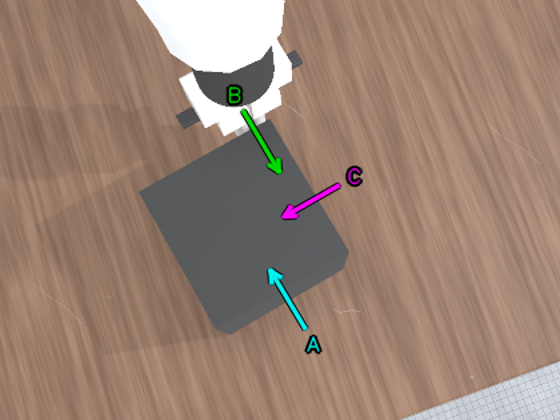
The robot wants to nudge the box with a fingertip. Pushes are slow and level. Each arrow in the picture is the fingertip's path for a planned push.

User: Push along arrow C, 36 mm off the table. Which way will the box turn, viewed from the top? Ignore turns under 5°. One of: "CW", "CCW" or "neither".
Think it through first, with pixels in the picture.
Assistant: The push goes from (338, 185) to (284, 216).
In the picture, it goes mostly left.
The center of mass is at (248, 233).
The push's line passes through the center of mass.
Pushing left, through the center of mass, slides it with almost no turn.
Answer: neither
